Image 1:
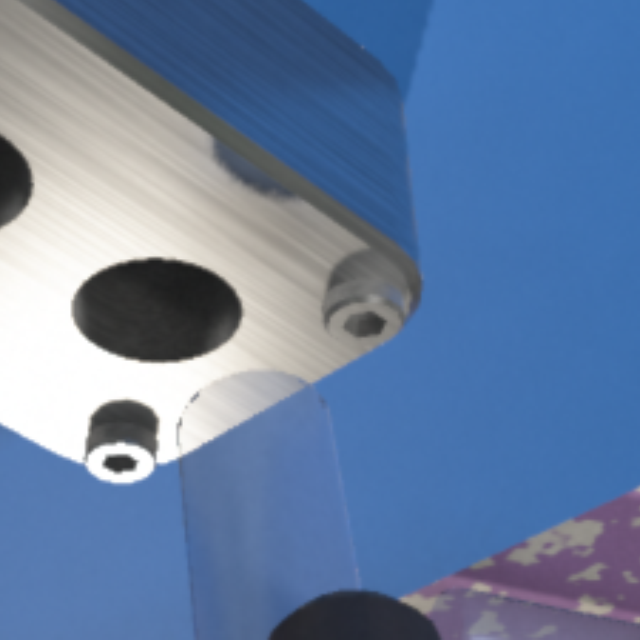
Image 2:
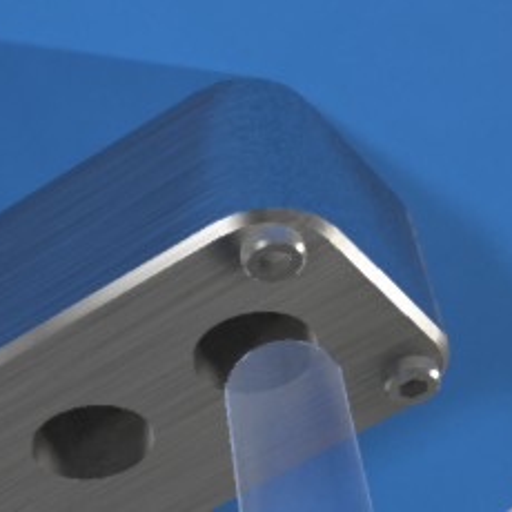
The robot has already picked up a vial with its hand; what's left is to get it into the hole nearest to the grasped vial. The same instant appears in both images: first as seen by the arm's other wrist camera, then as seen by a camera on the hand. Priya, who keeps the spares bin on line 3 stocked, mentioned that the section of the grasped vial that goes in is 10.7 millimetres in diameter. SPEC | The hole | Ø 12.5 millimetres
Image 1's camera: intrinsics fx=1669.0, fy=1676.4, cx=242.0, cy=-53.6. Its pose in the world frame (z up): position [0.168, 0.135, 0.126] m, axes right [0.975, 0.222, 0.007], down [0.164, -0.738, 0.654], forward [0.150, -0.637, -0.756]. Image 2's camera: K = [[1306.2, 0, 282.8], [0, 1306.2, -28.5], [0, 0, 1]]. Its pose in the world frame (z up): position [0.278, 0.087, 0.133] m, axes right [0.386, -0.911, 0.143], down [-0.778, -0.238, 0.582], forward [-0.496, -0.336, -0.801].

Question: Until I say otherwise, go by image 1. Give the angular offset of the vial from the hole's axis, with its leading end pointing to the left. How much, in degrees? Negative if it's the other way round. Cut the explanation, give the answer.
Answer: +5.8

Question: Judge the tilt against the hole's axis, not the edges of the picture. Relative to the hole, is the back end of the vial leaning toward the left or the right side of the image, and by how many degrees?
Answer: Toward the right side, 5.8 degrees

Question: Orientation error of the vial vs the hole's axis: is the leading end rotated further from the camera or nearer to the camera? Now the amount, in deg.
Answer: further, 1.7°

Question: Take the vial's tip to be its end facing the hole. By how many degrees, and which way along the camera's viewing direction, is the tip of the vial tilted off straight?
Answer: 1.7° away from the camera

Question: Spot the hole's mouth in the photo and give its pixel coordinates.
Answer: [156, 312]

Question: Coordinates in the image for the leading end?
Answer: [251, 413]

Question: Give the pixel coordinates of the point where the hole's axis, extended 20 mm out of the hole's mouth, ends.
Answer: [146, 572]

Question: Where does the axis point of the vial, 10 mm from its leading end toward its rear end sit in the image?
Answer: [269, 545]

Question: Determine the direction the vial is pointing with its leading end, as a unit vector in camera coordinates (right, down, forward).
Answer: [-0.11, -0.63, 0.77]

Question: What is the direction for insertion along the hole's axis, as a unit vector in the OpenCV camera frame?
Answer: [-0.01, -0.65, 0.76]

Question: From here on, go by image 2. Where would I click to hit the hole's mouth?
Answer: [255, 353]

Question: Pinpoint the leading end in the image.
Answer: [282, 378]

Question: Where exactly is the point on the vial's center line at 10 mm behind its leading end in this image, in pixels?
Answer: [298, 469]

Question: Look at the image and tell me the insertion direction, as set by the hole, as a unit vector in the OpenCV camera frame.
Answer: [-0.14, -0.58, 0.80]

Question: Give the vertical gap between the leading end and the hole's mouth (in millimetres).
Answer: 8.2 mm

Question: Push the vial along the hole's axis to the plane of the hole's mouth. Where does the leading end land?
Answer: [270, 307]

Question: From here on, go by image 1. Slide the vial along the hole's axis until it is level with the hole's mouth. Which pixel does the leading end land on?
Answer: [250, 315]

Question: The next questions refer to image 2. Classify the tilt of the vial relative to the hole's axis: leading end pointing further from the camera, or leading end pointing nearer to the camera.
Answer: further

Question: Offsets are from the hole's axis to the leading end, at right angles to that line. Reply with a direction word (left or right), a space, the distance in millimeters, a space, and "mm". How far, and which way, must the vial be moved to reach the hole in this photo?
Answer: left 2.2 mm

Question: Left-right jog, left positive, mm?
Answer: 2.2 mm
